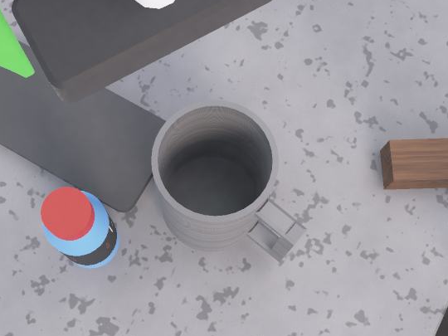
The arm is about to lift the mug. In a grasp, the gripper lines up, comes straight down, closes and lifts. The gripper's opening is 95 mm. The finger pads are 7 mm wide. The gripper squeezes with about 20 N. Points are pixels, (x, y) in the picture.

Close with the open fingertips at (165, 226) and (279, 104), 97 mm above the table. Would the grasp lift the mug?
Yes
